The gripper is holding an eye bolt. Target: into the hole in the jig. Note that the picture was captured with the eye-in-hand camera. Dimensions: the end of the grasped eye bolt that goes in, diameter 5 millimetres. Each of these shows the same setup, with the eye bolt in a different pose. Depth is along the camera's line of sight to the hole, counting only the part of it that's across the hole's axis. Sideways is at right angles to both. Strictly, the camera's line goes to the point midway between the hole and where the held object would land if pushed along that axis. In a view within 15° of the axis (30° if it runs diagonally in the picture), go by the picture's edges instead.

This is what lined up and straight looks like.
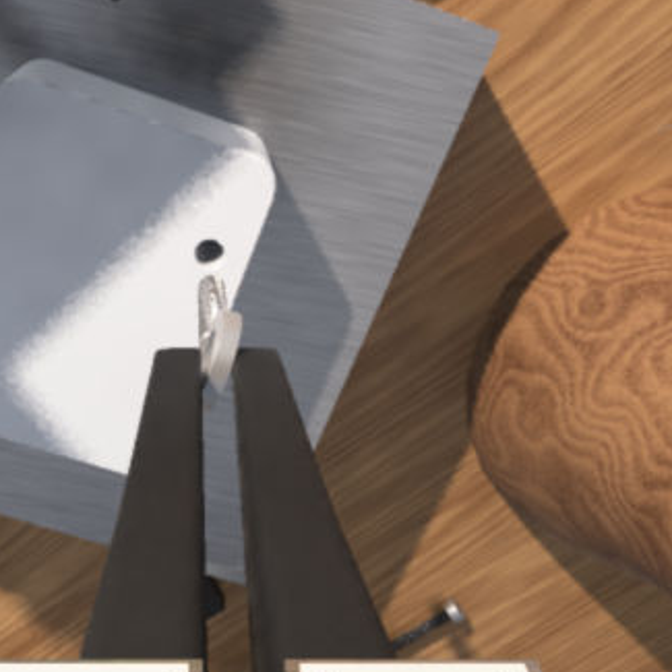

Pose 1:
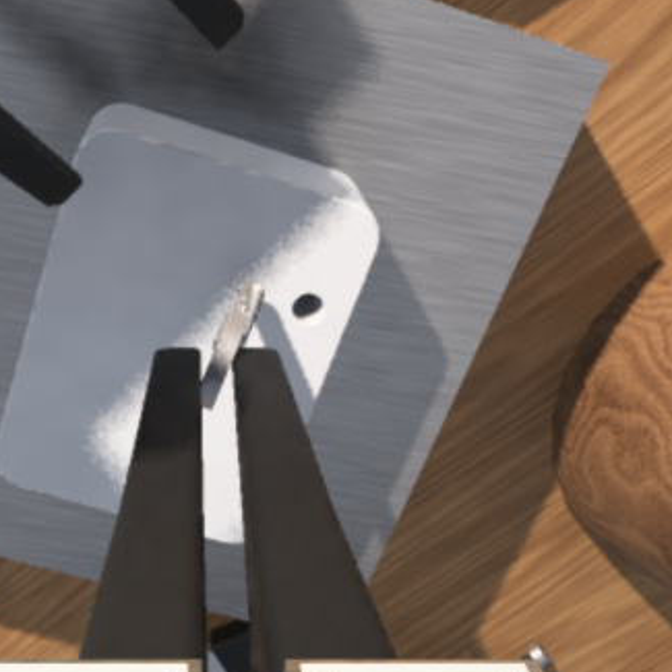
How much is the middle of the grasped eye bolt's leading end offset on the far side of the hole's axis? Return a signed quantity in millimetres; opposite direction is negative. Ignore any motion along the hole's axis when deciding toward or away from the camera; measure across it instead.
-6.7
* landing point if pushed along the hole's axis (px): (250, 287)
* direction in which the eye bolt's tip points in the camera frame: [0.18, -0.36, 0.92]

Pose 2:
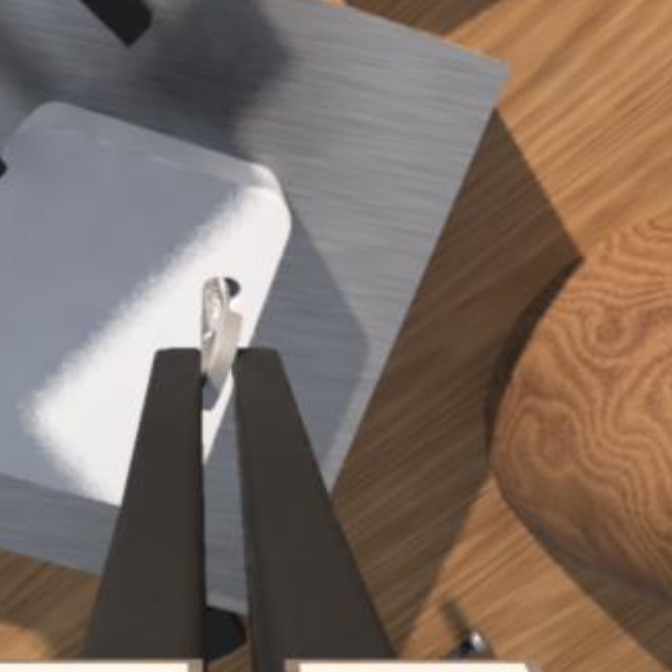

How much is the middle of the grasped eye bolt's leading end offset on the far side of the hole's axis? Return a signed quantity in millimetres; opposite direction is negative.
-6.4
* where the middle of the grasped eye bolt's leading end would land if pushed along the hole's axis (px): (213, 262)
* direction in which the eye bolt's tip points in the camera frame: [0.02, -0.38, 0.92]

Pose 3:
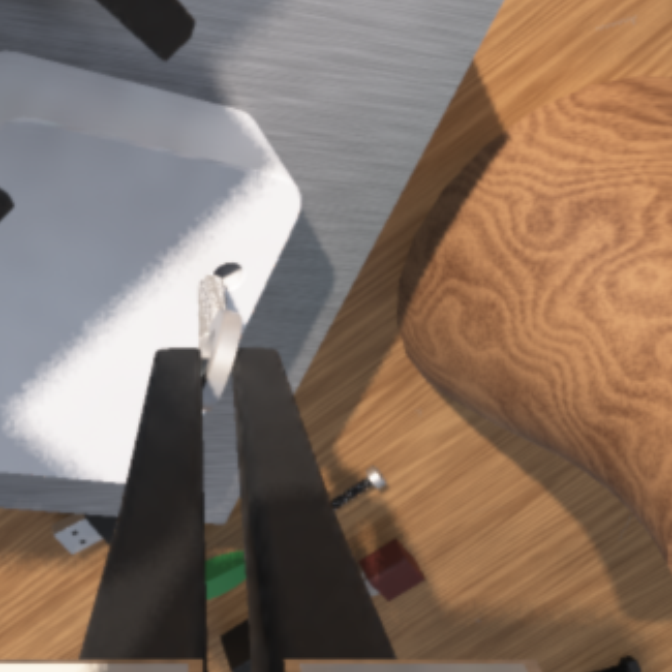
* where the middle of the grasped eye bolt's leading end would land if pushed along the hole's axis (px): (209, 283)
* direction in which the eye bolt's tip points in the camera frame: [0.00, -0.40, 0.92]

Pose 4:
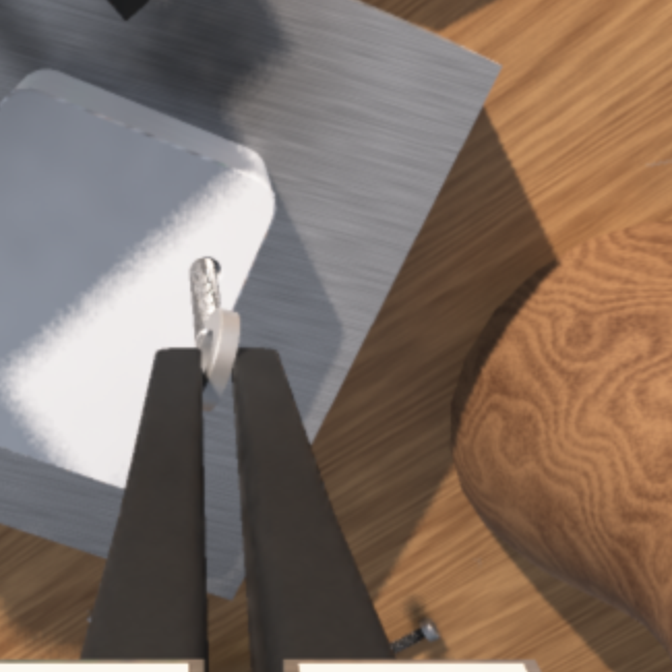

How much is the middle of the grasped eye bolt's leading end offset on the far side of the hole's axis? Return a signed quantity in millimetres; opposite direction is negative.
-7.1
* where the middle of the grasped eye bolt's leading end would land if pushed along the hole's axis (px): (201, 237)
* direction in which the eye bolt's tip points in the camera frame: [-0.04, -0.48, 0.87]

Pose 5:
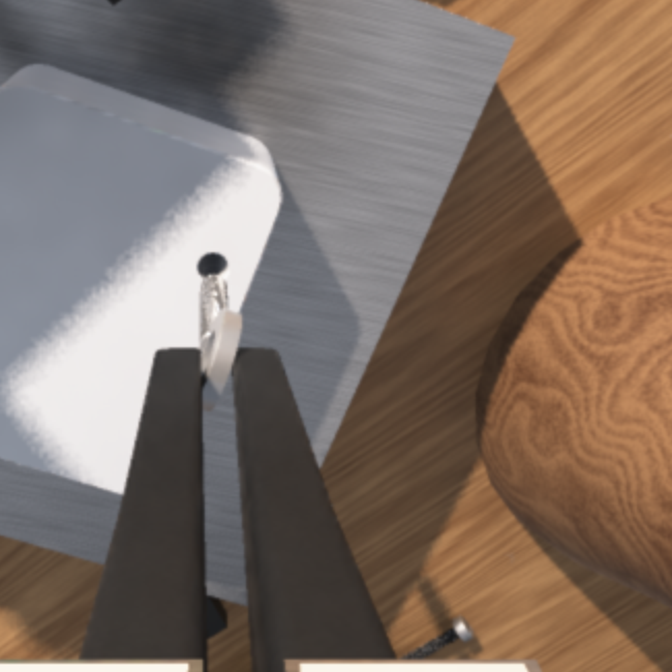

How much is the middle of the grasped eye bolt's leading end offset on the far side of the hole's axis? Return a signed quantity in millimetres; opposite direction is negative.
+0.1
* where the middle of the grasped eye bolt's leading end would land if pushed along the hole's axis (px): (212, 268)
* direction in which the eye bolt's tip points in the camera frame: [0.01, -0.40, 0.92]

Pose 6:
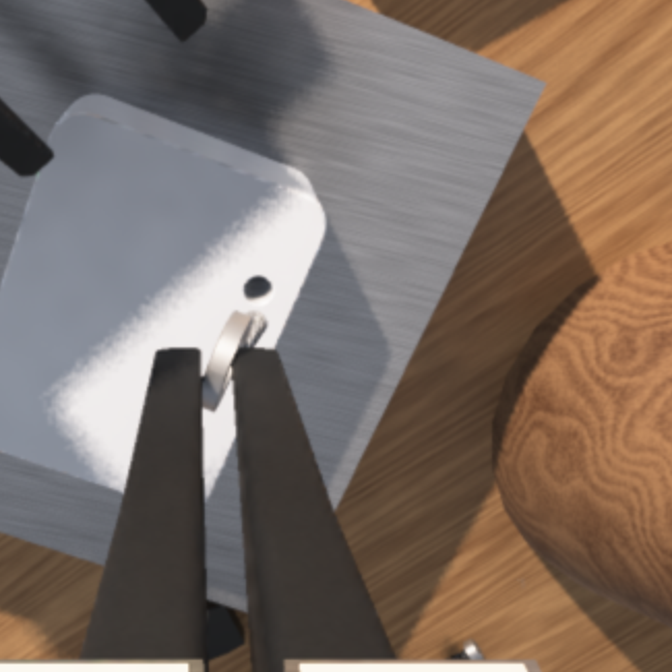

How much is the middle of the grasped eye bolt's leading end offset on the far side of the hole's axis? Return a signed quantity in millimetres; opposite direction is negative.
-0.7
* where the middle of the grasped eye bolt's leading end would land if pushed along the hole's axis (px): (249, 288)
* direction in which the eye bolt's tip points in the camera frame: [0.19, -0.20, 0.96]
